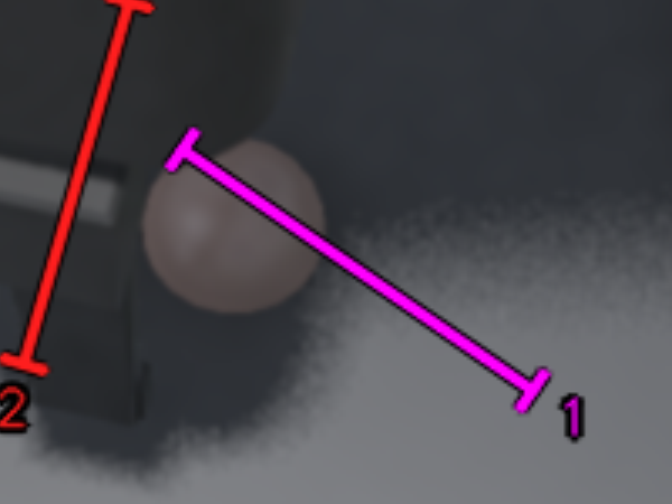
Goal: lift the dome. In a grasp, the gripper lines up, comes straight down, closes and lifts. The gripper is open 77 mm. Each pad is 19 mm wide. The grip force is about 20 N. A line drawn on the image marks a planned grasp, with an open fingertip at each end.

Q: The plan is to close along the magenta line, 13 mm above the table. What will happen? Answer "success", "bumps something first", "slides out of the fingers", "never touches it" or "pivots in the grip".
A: slides out of the fingers
